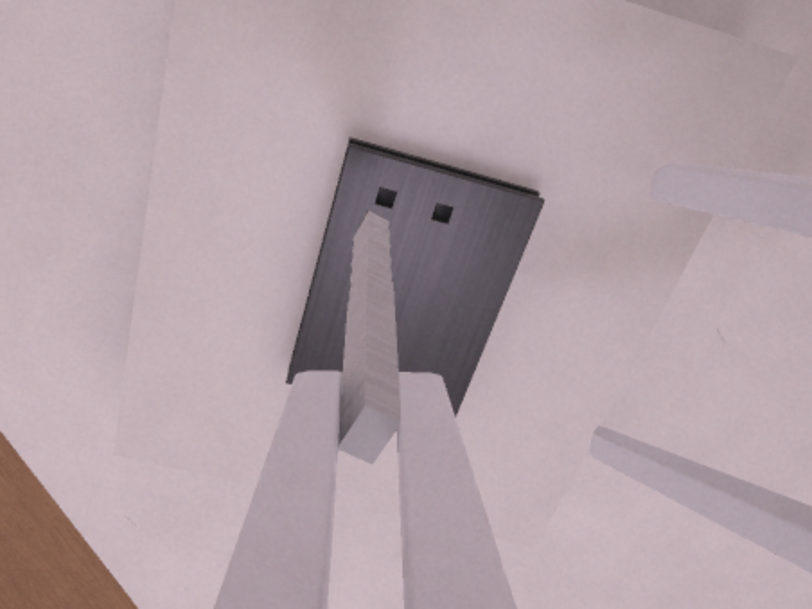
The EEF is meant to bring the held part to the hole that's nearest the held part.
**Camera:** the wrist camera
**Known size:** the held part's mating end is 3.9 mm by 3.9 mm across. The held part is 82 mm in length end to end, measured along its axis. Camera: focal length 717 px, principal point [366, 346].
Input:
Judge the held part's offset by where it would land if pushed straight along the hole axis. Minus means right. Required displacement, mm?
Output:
-3.6 mm
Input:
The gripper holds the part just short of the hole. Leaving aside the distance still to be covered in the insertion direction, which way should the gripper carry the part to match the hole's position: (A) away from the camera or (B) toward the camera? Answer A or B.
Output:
A
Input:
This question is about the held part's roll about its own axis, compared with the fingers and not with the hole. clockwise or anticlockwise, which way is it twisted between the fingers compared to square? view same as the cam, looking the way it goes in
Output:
clockwise
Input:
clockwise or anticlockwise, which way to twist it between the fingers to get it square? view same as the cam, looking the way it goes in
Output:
anticlockwise
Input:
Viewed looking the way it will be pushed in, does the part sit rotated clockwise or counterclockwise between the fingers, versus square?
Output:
clockwise
